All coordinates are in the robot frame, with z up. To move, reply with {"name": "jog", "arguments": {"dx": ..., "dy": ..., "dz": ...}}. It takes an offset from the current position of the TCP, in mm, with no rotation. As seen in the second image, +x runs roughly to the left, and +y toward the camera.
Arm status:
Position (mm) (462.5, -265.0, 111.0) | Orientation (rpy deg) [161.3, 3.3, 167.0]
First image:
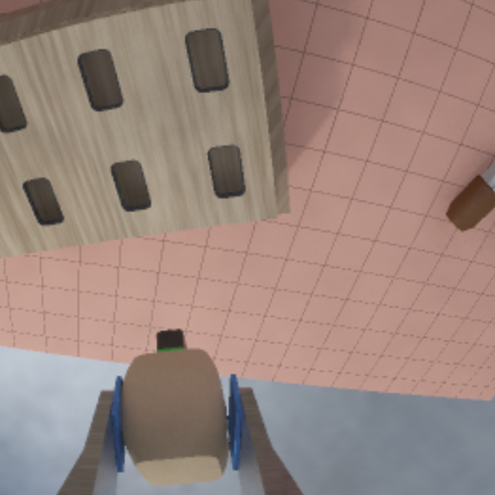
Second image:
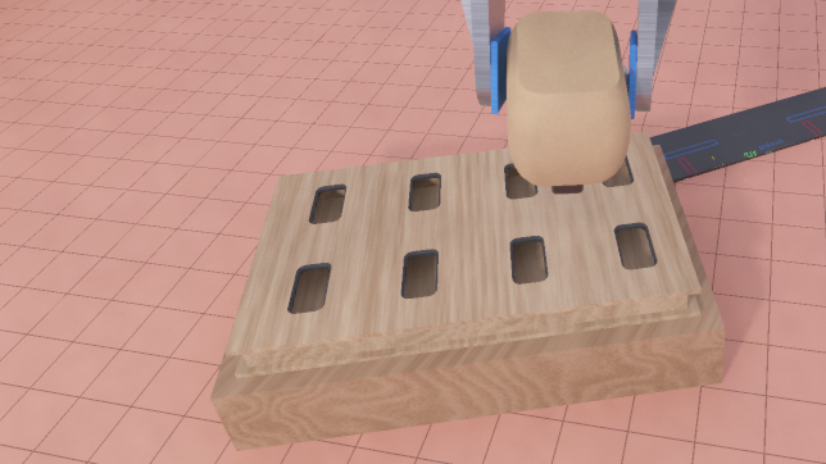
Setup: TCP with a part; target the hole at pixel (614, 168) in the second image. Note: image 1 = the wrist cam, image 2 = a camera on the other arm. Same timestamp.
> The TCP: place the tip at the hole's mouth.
{"name": "jog", "arguments": {"dx": -23.8, "dy": -64.9, "dz": -53.5}}
